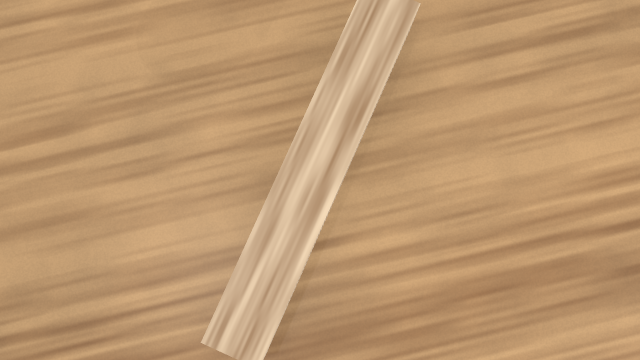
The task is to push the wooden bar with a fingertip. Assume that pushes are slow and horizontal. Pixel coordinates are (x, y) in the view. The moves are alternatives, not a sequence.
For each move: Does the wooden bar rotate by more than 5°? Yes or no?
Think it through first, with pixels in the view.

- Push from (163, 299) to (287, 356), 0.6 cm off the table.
Center of mass: (314, 172)
Looking along the push, its line passes 6.9 cm right of the center of mass.
Pushing on the right turns it counterclockwise.
Answer: Yes

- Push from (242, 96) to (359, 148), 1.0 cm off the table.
Center of mass: (314, 172)
Looking along the push, its line passes 1.7 cm left of the center of mass.
Pushing on the left turns it clockwise.
Answer: Yes

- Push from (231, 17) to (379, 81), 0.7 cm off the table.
Center of mass: (314, 172)
Looking along the push, its line passes 4.6 cm left of the center of mass.
Pushing on the left turns it clockwise.
Answer: Yes

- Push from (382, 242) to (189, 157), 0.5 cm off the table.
Center of mass: (314, 172)
Looking along the push, its line passes 1.4 cm left of the center of mass.
Pushing on the left turns it clockwise.
Answer: Yes

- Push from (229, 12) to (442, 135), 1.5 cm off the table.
Center of mass: (314, 172)
Looking along the push, its line passes 3.8 cm left of the center of mass.
Pushing on the left turns it clockwise.
Answer: Yes
